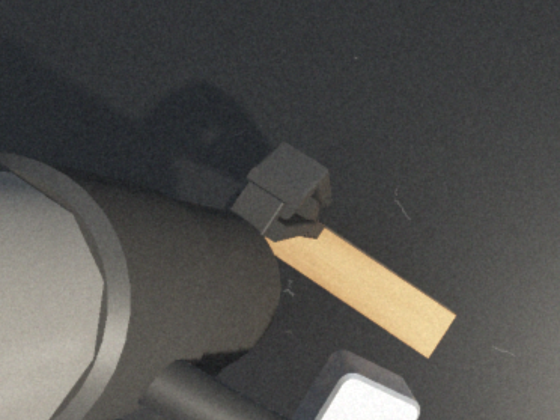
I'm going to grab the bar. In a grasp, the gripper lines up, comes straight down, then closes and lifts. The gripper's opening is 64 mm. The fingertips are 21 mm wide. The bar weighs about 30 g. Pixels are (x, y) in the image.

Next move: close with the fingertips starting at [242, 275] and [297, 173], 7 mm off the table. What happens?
It's held firmly, and lifts cleanly.
